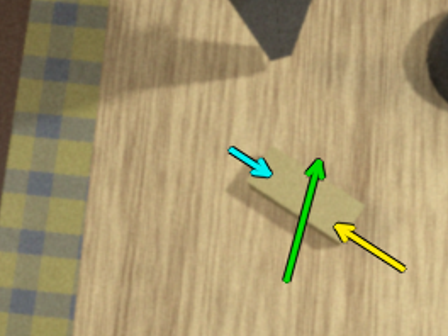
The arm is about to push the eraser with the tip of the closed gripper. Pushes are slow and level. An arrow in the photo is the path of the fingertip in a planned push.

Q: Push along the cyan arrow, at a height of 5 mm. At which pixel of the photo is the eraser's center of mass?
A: [305, 196]

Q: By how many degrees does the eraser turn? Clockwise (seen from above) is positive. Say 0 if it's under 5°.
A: 0
